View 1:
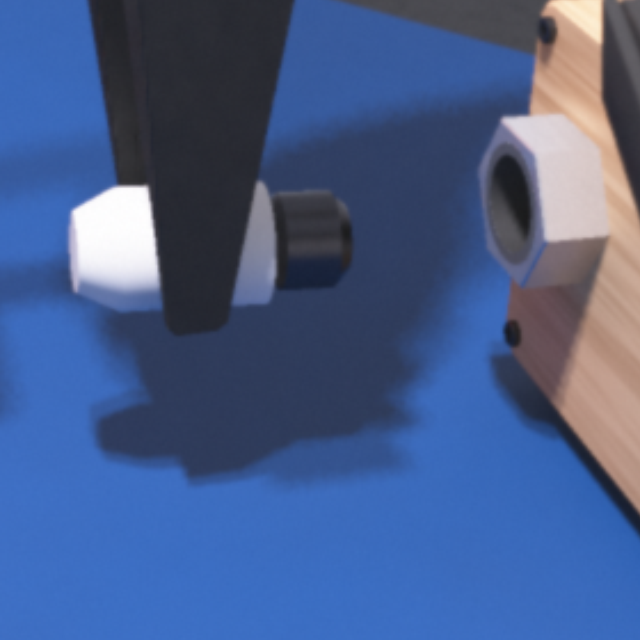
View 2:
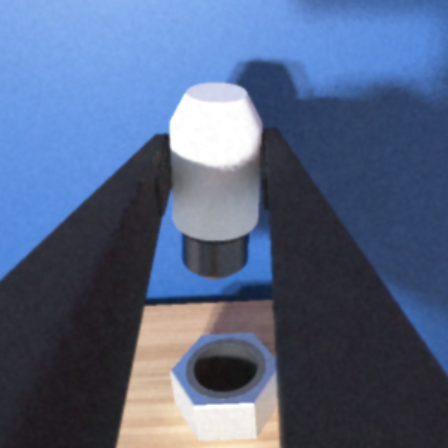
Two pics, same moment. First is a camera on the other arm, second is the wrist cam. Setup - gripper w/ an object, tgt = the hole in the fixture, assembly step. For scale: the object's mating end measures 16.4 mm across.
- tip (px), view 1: (344, 238)
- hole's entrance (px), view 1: (510, 203)
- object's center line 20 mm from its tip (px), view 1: (227, 244)
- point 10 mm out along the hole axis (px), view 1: (456, 208)
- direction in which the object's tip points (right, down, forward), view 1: [0.97, -0.03, 0.24]
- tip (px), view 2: (215, 264)
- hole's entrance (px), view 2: (225, 367)
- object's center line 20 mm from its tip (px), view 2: (215, 194)
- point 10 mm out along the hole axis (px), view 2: (222, 337)
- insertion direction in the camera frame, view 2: [0.06, 0.90, 0.43]
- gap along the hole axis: 30 mm
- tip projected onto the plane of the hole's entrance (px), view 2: (224, 357)
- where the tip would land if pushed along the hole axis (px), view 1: (509, 222)
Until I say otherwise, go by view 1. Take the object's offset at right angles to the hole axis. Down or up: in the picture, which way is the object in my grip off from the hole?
down
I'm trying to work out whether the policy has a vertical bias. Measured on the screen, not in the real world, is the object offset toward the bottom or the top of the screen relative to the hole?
Bottom
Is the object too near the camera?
No
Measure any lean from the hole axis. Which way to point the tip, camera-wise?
Away from the camera.
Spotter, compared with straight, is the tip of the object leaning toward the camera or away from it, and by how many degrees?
Toward the camera, 5°
